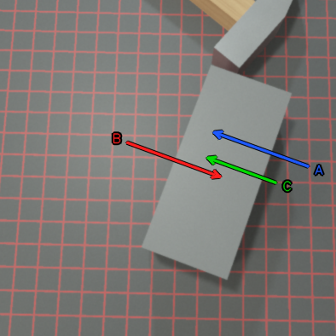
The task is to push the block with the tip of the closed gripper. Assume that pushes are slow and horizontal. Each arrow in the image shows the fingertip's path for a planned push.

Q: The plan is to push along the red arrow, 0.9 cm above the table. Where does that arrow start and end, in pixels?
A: From [127, 142] to [219, 176]

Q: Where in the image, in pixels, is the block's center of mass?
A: [216, 172]

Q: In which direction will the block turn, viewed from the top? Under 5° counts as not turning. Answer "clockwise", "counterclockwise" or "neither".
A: neither
